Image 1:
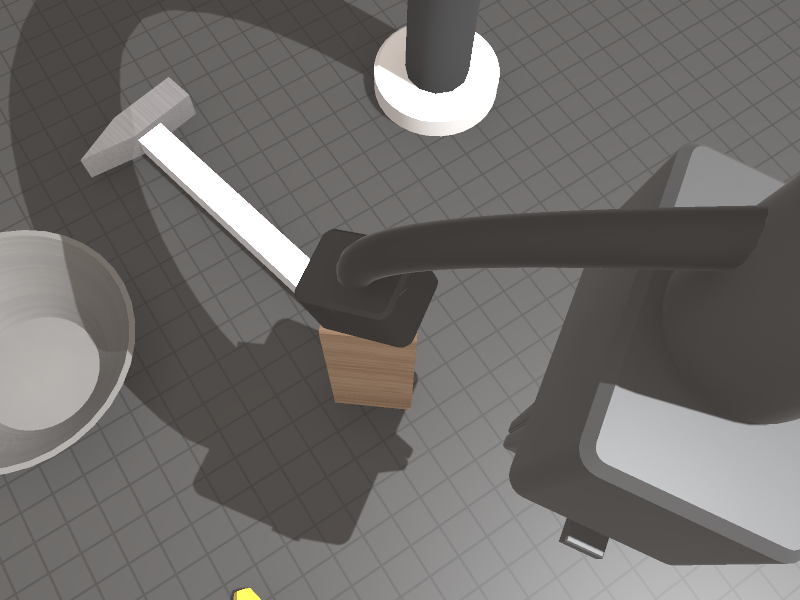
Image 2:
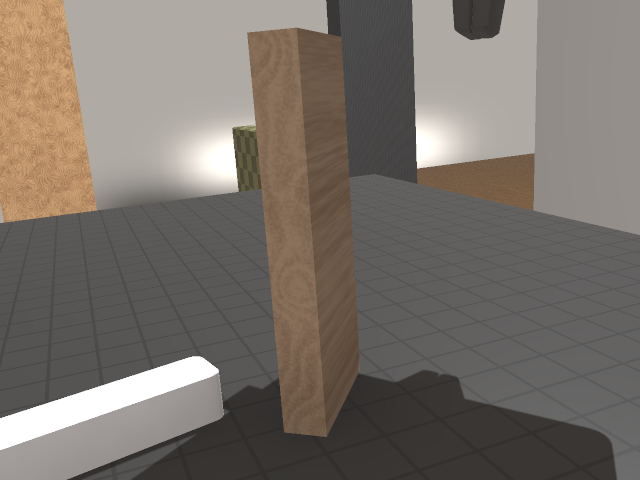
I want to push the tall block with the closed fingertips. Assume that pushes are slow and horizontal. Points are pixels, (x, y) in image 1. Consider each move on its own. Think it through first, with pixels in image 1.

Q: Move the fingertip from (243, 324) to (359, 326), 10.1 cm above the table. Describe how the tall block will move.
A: Center of mass: (372, 363)
The push is 10.1 cm up, and the edge of the base is 2.4 cm past the center of mass.
Tipping takes table friction over about 0.2, and most tables have more.
Answer: It starts to tip over.

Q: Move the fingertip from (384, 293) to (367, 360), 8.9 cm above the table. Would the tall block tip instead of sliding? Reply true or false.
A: Center of mass: (372, 363)
The push is 8.9 cm up, and the edge of the base is 0.7 cm past the center of mass.
Tipping takes table friction over about 0.1, and most tables have more.
Answer: true
